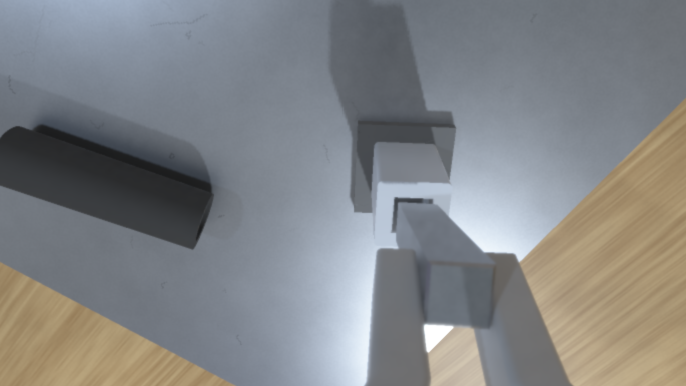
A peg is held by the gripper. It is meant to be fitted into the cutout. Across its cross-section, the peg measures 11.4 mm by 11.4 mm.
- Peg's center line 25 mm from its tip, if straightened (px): (425, 266)
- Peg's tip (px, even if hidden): (415, 221)
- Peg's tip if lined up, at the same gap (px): (414, 230)
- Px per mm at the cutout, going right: 3.2
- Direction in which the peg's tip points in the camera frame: [0.02, -0.15, 0.99]
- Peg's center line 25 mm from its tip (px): (426, 239)
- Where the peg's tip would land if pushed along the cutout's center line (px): (412, 207)
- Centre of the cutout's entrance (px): (411, 215)
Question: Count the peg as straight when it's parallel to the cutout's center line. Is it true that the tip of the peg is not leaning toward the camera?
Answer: Yes
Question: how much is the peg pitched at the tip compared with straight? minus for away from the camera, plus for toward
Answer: -17°
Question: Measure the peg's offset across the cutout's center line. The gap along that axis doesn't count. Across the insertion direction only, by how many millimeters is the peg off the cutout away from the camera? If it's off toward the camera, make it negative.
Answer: -2.8 mm
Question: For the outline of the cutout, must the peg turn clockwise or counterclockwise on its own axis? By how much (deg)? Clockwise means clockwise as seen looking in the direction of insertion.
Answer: 1 degree counterclockwise
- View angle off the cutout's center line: 27 degrees
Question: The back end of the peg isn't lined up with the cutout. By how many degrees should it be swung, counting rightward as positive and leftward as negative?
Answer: -4°
